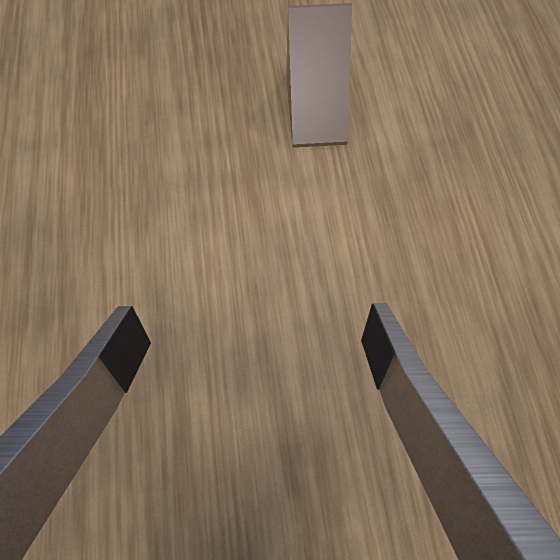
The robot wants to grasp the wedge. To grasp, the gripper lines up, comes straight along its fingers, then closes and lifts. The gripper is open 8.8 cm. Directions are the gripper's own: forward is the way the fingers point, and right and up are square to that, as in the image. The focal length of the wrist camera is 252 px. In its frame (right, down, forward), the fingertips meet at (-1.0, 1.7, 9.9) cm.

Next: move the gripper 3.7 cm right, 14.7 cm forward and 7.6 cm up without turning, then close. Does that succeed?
Yes.
